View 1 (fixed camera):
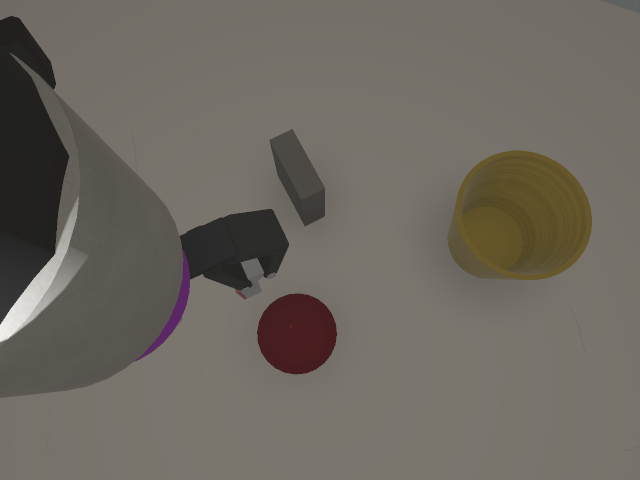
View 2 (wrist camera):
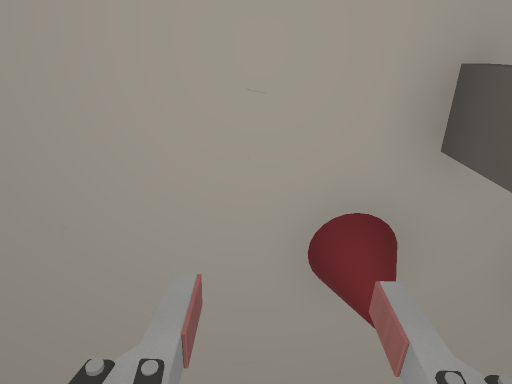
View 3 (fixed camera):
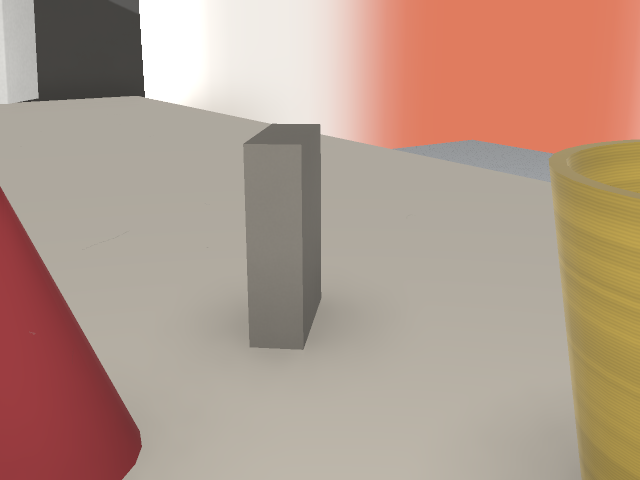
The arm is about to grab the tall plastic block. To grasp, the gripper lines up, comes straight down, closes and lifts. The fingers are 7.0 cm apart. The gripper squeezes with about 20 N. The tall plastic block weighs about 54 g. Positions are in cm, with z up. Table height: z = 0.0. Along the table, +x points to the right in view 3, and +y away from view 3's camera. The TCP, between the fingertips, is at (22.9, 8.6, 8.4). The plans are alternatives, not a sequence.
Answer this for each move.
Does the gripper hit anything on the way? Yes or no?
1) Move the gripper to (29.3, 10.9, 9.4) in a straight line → No
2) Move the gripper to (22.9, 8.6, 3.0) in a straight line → No
